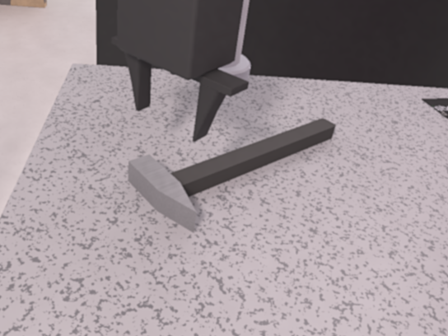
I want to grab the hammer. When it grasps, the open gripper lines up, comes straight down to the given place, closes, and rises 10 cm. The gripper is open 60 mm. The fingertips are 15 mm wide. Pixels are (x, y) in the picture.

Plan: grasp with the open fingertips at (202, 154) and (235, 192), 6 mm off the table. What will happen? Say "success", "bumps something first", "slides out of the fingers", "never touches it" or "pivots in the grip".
success
